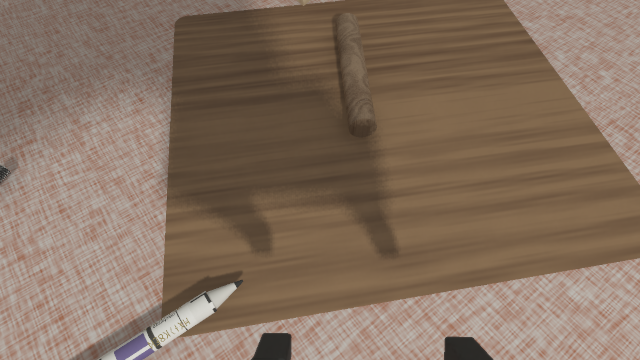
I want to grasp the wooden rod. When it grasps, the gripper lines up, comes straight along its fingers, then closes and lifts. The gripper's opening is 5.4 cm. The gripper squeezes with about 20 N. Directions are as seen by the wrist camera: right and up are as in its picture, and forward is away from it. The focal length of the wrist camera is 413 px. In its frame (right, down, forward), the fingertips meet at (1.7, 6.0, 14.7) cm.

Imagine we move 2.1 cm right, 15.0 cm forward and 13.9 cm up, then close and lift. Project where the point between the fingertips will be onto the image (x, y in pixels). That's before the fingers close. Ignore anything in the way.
(373, 69)

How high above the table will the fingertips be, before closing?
0.9 cm

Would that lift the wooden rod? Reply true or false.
true

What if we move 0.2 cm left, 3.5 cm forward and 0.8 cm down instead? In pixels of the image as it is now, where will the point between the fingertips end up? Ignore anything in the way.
(353, 332)

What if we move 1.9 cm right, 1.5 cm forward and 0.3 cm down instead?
(412, 339)

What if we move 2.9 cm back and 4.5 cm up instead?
(378, 231)

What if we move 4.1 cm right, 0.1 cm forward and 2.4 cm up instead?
(481, 280)
